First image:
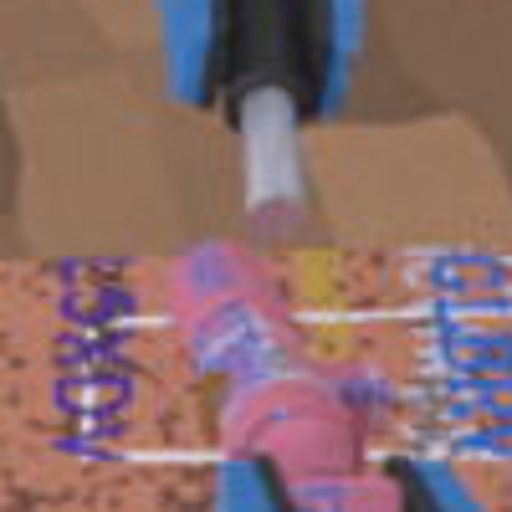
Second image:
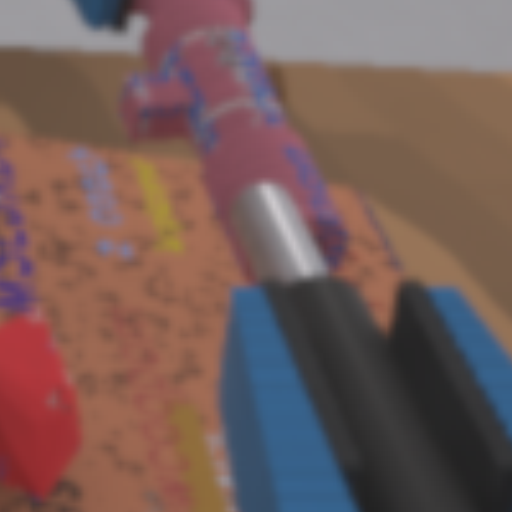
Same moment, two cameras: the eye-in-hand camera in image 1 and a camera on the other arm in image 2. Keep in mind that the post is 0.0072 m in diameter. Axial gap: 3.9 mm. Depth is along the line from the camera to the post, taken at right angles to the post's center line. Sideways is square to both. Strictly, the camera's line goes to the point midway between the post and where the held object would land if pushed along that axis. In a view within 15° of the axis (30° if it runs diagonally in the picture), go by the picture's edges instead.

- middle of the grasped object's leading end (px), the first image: (216, 287)
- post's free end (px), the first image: (277, 218)
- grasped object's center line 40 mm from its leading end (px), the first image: (293, 453)
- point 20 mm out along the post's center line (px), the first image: (287, 327)
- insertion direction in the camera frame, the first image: [0.13, -0.69, 0.71]
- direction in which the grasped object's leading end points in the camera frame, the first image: [-0.01, -0.48, 0.88]
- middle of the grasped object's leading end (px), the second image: (296, 256)
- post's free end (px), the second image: (260, 210)
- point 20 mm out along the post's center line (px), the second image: (223, 131)
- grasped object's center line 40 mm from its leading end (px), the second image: (197, 44)
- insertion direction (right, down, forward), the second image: [0.02, 0.49, -0.87]
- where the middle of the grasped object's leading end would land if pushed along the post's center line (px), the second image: (304, 273)
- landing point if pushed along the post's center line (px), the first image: (215, 266)
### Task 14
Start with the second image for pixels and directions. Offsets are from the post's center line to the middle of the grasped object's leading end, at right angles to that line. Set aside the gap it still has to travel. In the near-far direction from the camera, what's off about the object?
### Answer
It's too far from the camera.
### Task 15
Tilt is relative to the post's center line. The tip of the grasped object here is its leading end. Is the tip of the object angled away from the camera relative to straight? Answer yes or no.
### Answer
yes
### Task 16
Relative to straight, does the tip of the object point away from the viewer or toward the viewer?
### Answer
away
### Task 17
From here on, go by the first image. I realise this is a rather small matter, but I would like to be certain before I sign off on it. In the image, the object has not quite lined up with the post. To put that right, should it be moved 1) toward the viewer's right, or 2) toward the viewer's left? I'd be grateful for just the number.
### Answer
1
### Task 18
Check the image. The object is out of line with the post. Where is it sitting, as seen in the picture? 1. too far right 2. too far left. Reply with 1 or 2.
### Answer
2
